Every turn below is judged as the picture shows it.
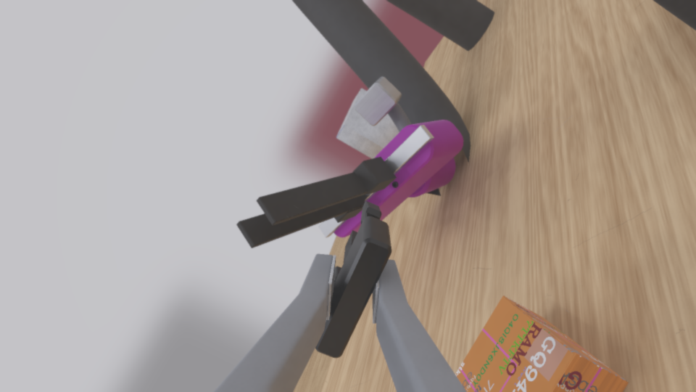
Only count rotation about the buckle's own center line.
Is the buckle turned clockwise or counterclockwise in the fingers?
Clockwise
